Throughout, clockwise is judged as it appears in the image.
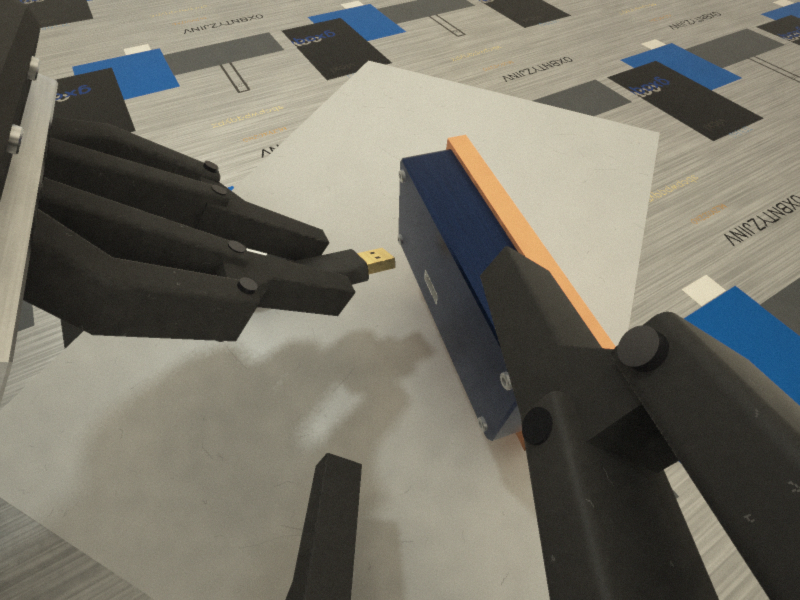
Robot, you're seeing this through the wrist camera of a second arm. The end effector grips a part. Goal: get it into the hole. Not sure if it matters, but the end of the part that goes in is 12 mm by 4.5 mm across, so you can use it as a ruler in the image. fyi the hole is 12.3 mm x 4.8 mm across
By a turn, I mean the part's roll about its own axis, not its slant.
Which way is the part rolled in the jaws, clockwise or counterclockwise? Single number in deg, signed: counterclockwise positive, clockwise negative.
20

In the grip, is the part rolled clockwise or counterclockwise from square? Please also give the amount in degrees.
counterclockwise, 20 deg
